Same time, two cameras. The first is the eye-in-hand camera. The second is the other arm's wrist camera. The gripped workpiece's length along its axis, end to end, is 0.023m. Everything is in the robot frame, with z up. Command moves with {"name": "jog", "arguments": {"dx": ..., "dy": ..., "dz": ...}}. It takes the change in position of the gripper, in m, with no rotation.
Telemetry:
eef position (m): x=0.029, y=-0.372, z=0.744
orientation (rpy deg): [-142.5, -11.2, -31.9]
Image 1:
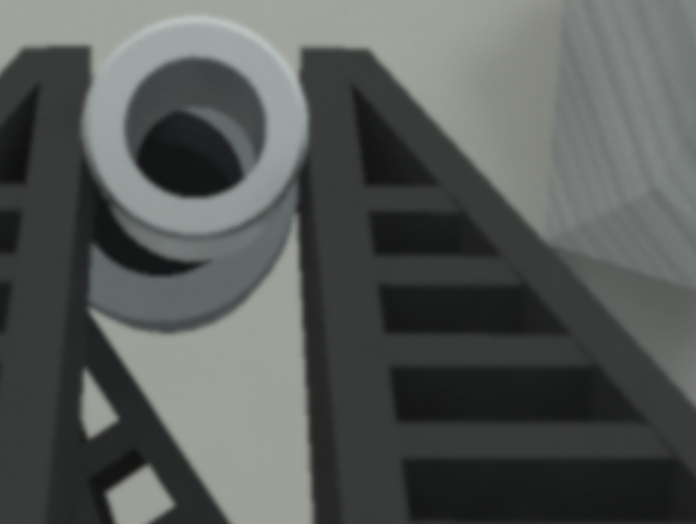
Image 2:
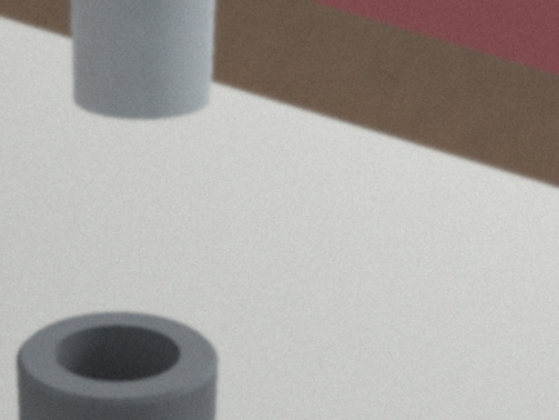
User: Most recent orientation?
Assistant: [-142.5, -11.2, -31.9]
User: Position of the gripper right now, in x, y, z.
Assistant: x=0.029, y=-0.372, z=0.744
